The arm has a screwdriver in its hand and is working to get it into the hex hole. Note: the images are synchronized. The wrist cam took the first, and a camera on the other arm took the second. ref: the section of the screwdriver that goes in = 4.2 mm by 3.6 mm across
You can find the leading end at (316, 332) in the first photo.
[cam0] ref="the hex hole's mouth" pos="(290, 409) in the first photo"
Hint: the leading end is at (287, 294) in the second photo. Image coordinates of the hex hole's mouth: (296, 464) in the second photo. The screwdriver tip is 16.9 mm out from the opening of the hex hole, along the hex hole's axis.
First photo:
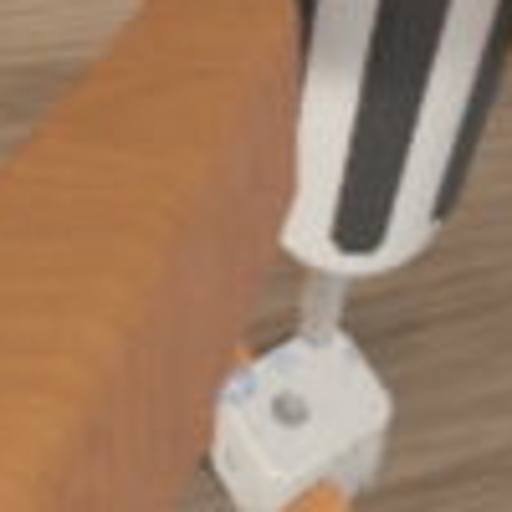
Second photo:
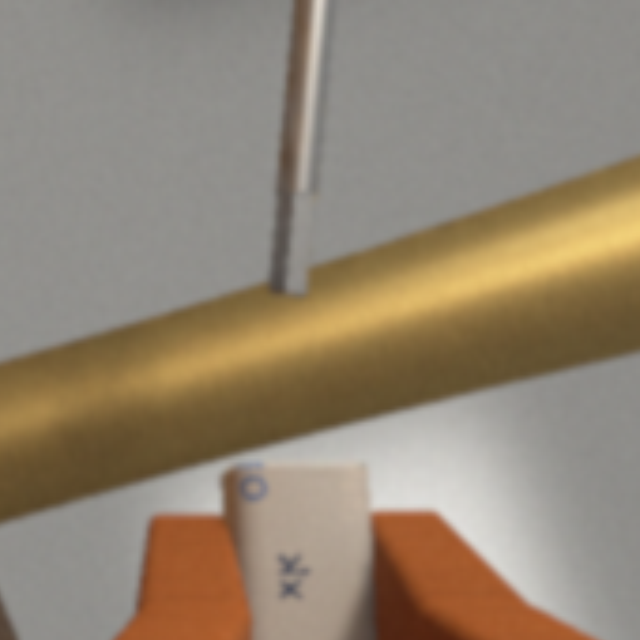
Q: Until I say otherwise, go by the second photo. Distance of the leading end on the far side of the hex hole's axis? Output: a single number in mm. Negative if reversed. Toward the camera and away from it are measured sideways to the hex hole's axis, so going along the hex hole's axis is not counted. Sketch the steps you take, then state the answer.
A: The second photo: leading end at (287, 294), hex hole at (296, 464)
The first photo: leading end at (316, 332), hex hole at (290, 409)
Let g be the gap along the axis, d the offset away from the second photo's camera, and s the offset to the right in the second photo
s ≈ -0.3 mm
In the second photo it looks 16.8 mm out along the axis: 1.0 g - 0.05 d = 16.8
In the first photo it looks 1.2 mm across the axis (right is positive): 0.81 d + 0.59 s = 1.2
Solving: g = 16.9 mm, d = 1.7 mm
So: 1.7
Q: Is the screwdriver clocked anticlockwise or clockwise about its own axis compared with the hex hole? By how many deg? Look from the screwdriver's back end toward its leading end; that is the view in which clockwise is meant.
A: Unclear from this view: somewhere between 37° clockwise and 4° clockwise. A closer look or another angle would help.
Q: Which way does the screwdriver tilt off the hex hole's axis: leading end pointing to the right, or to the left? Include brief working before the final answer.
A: Leading end at (287, 294)
20 mm back along its center line: (305, 95)
If it were straight, that would be at (280, 99)
The difference has a component of 25.4 px to the right
At about 10.06 px/mm, that's 25.4 / 10.06 = 2.5 mm
Its back end leans asin(2.5 / 20) = 7° that way, so its leading end points to the left
So: Left
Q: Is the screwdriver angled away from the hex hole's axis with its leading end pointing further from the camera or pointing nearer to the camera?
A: Further
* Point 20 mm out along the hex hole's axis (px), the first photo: (305, 327)
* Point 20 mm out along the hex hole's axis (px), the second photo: (289, 260)
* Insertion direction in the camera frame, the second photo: [0.01, 0.99, -0.15]
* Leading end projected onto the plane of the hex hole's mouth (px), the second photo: (293, 465)
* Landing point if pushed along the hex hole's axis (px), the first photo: (303, 400)
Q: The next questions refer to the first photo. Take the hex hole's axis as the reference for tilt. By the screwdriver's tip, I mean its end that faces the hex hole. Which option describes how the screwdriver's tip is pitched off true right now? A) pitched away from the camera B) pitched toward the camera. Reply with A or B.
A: A
